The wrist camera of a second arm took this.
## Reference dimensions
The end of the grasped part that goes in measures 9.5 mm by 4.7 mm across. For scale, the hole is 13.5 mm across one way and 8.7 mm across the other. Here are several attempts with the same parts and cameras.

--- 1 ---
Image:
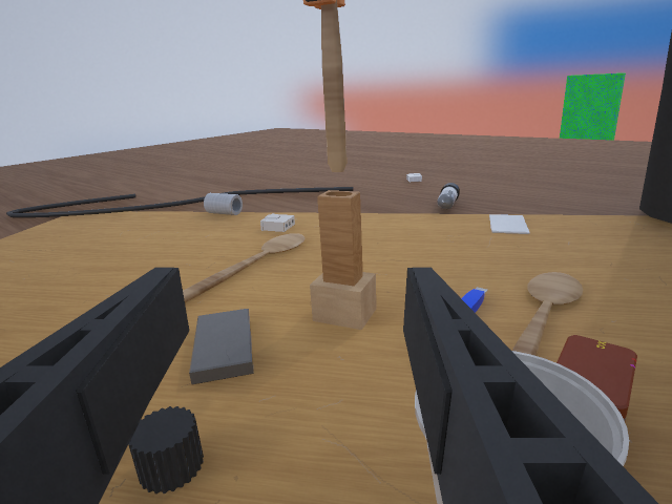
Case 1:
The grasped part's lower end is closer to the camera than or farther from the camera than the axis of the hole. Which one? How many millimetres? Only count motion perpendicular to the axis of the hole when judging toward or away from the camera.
0.0 mm
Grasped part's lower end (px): [337, 171]
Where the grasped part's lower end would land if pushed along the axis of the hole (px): [338, 193]
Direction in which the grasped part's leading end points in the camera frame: [0.05, 0.93, 0.35]

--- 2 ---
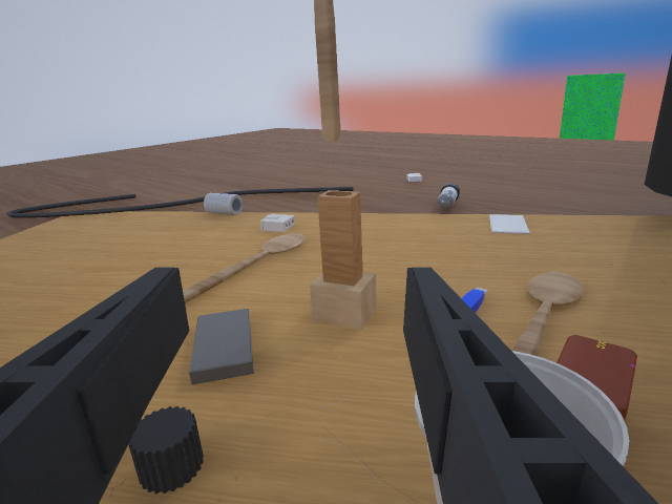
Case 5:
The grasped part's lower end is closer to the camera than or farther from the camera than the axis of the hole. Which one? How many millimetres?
Closer, 4.6 mm
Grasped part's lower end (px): [331, 141]
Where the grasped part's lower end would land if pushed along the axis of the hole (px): [335, 196]
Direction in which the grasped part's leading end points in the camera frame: [0.05, 0.92, 0.39]

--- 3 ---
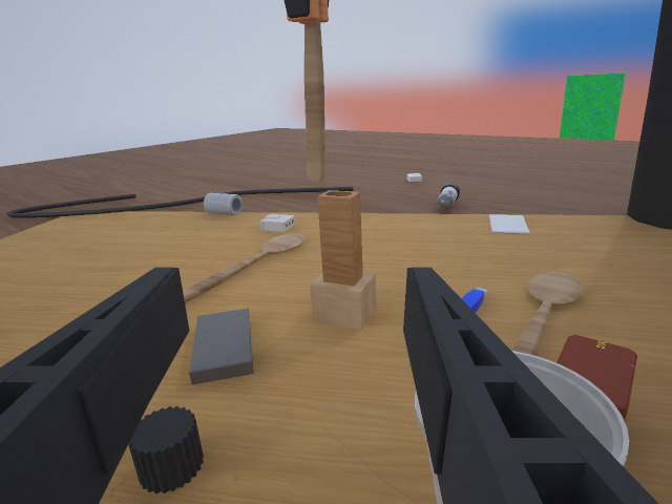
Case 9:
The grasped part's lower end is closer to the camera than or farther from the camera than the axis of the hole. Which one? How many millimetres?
Farther, 4.8 mm
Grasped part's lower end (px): [316, 181]
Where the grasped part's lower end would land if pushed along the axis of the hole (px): [317, 192]
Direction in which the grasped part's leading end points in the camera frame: [0.00, 0.93, 0.37]

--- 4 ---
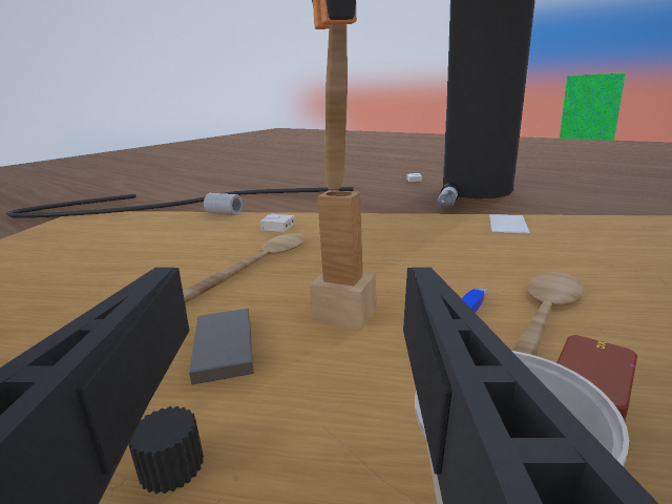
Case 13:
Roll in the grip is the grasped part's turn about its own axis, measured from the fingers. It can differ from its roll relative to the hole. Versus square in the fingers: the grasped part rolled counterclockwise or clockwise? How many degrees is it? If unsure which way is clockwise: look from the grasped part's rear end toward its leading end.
0 deg
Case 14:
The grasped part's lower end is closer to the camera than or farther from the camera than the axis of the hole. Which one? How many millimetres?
Farther, 0.8 mm
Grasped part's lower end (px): [334, 188]
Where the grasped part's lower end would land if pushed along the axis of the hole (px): [334, 193]
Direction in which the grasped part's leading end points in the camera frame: [-0.03, 0.85, 0.53]

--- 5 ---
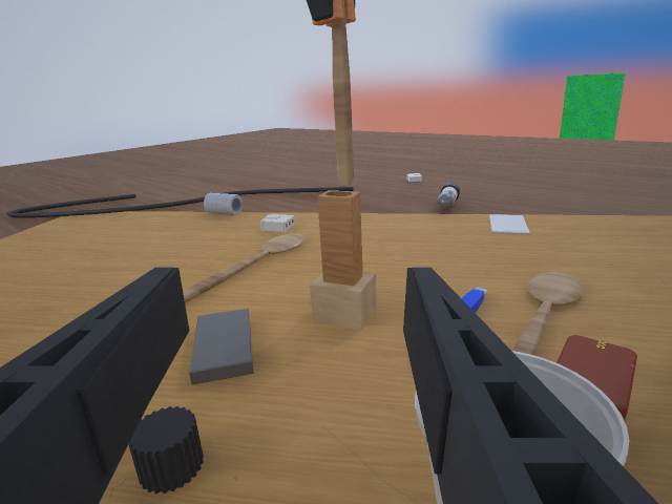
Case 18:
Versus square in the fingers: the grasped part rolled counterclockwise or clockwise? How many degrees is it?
Clockwise, 18 deg
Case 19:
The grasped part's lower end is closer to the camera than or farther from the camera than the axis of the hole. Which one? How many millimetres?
Farther, 1.4 mm
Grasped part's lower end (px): [346, 184]
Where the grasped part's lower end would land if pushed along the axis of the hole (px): [346, 192]
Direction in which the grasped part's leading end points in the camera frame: [0.05, 0.93, 0.35]
